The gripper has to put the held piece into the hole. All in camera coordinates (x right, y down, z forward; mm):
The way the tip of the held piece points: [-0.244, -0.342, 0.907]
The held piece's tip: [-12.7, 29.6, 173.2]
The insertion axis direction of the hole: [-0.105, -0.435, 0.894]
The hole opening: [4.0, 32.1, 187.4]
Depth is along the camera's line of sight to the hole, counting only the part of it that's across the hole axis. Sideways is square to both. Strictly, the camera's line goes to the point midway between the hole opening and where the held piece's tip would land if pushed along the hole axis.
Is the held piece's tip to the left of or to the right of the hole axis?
Left
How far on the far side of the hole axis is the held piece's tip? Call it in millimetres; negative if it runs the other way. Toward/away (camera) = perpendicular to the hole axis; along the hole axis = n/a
-10
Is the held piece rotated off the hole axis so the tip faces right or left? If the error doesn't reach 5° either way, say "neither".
Left
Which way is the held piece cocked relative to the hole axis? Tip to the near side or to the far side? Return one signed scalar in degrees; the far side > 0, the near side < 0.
4.3
